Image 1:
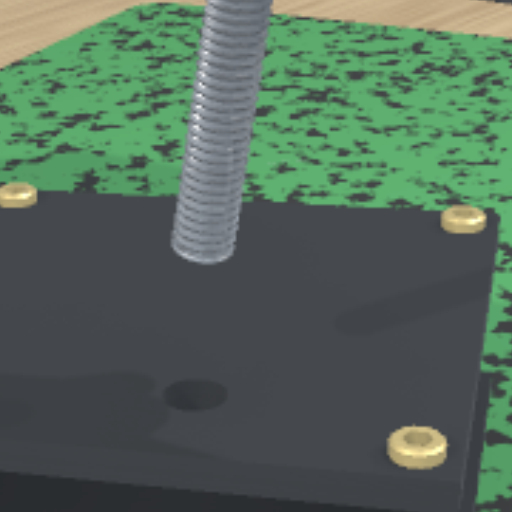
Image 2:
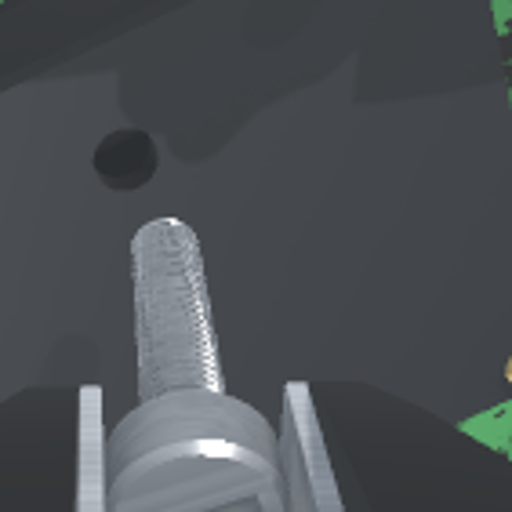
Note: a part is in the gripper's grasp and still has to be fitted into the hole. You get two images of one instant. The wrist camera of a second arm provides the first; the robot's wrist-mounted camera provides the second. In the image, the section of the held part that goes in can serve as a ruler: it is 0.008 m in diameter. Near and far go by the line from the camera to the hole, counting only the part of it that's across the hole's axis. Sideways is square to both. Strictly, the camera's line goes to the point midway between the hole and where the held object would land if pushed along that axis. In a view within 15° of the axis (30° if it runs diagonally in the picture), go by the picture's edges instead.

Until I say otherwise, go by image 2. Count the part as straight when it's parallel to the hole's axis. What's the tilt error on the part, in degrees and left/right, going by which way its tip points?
10° right

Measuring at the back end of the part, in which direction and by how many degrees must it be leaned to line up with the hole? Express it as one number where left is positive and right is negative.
-10°

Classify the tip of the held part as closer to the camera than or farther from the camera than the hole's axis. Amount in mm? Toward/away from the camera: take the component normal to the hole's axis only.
farther, 2.7 mm

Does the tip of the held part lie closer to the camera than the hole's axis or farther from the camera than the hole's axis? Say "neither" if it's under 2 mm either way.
farther

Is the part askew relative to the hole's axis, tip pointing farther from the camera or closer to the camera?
farther

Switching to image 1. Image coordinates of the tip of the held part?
[202, 248]

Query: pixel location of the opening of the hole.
[195, 394]

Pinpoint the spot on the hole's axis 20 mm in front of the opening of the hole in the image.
[190, 252]

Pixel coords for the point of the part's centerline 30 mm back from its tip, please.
[235, 23]

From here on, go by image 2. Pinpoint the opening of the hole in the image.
[126, 160]

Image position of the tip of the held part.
[165, 247]

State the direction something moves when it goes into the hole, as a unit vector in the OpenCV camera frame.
[-0.22, -0.53, 0.82]

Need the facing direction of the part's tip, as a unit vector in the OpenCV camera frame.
[-0.02, -0.54, 0.84]

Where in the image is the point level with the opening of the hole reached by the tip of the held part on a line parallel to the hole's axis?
[128, 181]

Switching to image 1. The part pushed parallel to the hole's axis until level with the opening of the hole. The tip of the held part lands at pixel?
[206, 385]

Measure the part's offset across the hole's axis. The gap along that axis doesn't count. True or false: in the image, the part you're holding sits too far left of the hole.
False

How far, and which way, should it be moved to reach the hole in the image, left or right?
1.5 mm left
